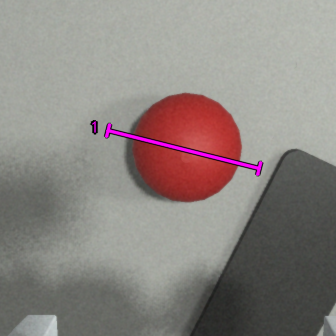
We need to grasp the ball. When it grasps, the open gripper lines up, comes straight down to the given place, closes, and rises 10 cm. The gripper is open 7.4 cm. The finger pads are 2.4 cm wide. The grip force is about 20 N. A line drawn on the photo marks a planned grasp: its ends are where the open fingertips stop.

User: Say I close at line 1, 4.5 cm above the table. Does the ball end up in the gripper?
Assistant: No.
